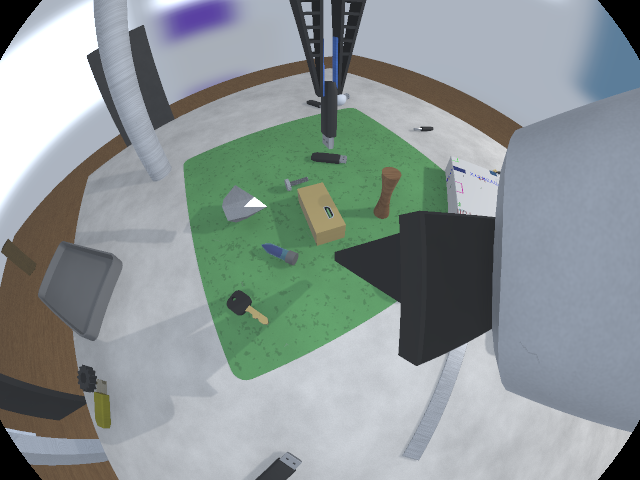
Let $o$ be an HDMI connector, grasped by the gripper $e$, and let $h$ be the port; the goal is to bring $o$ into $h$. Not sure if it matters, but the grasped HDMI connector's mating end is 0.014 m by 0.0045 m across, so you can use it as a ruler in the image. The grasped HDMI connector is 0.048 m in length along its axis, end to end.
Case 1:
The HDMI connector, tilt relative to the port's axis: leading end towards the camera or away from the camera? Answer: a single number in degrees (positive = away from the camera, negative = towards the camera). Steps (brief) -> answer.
If it were straight, the HDMI connector would be seen about 58° from end-on
It's seen about 69° from end-on
Its tail end leans 69 - 58 = 11° away from the camera, so its leading end points towards the camera
=> -11
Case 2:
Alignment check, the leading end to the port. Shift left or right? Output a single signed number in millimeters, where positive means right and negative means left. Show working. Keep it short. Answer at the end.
Leading end at (328, 145), port at (329, 212)
Gap along the axis ≈ 74.1 mm
Pushed straight in, it lands at (328, 212)
Its miss has a component of 0.9 px left
Scale that way ≈ 1.04 px/mm
Offset = 0.9 / 1.04 = 0.9 mm
=> 0.9
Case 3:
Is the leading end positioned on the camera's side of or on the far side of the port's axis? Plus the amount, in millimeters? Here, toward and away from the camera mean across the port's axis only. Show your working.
Leading end at (328, 145), port at (329, 212)
Gap along the axis ≈ 74.1 mm
Pushed straight in, it lands at (328, 212)
Its miss has a component of 0.1 px towards the camera
Scale that way ≈ 0.78 px/mm
Offset = 0.1 / 0.78 = 0.1 mm
=> Camera's side, 0.1 mm
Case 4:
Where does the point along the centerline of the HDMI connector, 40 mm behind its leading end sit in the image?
(329, 92)
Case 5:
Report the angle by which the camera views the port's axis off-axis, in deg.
41 deg
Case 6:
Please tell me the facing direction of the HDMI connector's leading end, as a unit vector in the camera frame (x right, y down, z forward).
[0.00, 0.71, 0.70]
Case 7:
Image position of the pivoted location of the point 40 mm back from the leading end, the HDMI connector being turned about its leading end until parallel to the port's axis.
(328, 94)
